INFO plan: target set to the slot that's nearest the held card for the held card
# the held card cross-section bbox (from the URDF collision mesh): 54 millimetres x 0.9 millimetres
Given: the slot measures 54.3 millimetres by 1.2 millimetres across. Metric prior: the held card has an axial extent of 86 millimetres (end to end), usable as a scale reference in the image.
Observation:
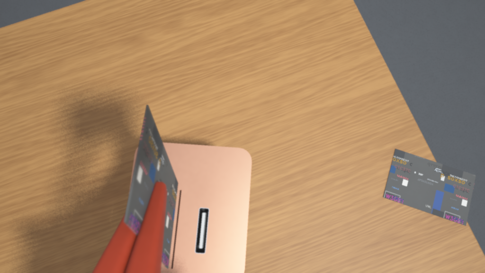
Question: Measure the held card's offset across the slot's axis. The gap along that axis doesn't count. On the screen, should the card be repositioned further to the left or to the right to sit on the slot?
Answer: It should be repositioned further to the left.

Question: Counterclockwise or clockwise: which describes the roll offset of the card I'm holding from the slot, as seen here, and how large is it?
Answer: Counterclockwise, 4°.

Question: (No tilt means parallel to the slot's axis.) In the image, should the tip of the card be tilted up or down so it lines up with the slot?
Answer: up

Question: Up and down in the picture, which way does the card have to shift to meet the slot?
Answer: Down

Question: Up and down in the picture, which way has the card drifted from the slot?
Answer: Up

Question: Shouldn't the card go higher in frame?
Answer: No
